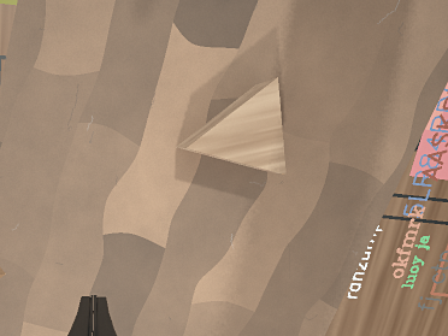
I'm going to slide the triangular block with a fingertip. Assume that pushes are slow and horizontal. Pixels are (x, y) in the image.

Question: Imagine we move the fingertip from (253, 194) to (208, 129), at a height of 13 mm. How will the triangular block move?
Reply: It slides, and turns clockwise by about 25° (seen from above).
